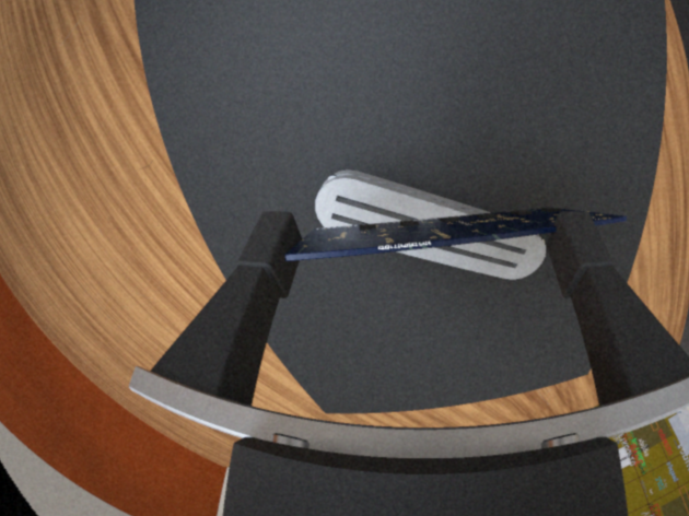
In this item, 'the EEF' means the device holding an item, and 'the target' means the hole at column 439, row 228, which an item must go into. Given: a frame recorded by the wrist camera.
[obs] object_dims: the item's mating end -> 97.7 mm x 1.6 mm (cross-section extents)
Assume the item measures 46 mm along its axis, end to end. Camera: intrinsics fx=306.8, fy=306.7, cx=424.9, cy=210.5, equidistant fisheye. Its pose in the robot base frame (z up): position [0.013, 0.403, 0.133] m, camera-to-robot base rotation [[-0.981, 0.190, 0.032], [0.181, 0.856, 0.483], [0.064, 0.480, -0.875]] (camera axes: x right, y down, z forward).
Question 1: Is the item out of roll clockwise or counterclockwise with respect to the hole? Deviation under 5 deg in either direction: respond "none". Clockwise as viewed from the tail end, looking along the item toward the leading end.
counterclockwise
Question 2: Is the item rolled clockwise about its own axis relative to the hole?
no
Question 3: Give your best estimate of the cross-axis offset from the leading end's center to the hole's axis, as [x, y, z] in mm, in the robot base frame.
[2.1, 16.9, 0.0]
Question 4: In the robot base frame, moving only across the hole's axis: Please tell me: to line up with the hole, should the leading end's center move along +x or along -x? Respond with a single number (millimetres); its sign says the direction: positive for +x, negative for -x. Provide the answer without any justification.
2
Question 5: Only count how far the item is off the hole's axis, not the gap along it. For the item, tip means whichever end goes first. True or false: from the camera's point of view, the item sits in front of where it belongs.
True
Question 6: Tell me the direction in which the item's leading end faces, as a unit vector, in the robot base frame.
[0.22, 0.37, -0.90]
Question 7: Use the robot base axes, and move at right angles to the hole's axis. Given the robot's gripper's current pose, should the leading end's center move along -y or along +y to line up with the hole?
+y
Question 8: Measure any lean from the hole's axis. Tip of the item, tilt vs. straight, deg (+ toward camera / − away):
-22°
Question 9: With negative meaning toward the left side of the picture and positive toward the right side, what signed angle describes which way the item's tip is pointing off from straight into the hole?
-13°
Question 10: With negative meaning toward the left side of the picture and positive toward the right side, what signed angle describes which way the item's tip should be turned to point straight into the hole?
+13°
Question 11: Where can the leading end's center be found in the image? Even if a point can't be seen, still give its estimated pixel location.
(442, 219)
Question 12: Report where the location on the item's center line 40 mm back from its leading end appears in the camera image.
(483, 234)
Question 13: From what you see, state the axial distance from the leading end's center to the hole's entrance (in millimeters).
21 mm
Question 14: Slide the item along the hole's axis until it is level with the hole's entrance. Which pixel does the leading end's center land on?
(437, 195)
